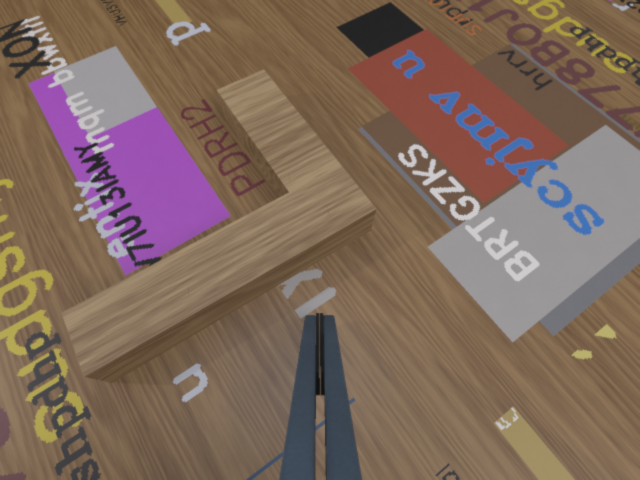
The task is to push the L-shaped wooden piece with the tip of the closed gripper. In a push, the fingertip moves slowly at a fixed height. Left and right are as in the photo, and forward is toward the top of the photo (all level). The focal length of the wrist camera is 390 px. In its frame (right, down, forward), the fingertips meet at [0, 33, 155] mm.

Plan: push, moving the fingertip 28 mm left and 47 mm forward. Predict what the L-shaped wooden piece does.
It slides along with almost no turn.

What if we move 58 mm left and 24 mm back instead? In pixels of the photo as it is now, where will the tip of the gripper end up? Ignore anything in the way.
[162, 388]

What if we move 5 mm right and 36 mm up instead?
[334, 296]
